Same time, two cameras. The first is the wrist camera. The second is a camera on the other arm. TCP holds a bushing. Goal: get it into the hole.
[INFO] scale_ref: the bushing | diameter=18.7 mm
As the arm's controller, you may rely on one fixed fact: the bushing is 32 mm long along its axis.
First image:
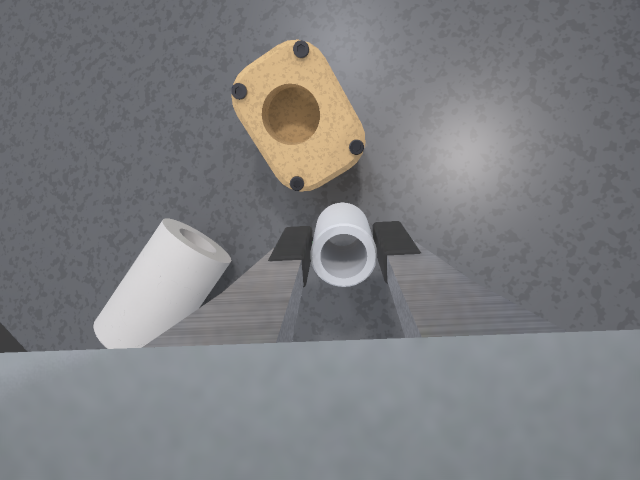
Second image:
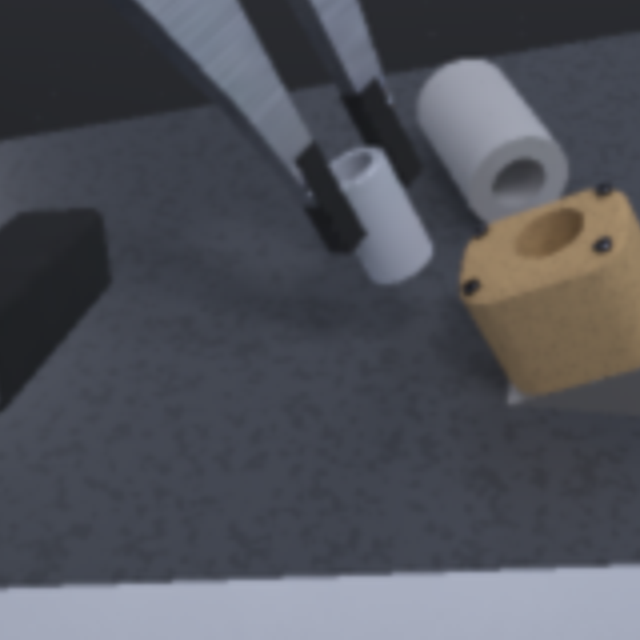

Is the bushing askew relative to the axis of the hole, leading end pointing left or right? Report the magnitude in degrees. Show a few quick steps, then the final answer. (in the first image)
Leading end at (342, 228)
30 mm back along its center line: (343, 254)
If it were straight, that would be at (347, 257)
The difference has a component of 3.4 px left
At about 3.54 px/mm, that's 3.4 / 3.54 = 1.0 mm
Its rear end leans asin(1.0 / 30) = 2° that way, so its leading end points right
Answer: right, 2°
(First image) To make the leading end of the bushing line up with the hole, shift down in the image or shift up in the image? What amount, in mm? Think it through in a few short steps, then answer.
Leading end at (342, 228), hole at (290, 115)
Gap along the axis ≈ 3.1 mm
Pushed straight in, it lands at (341, 226)
Its miss has a component of 110.8 px down in the image
Scale that way ≈ 2.87 px/mm
Offset = 110.8 / 2.87 = 38.6 mm
Answer: up, 38.6 mm
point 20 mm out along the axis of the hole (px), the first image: (285, 114)
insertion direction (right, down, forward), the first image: [0.01, -0.30, 0.95]
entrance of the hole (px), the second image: (549, 233)
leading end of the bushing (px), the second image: (401, 261)
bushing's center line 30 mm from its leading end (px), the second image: (352, 172)
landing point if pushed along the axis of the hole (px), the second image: (406, 269)
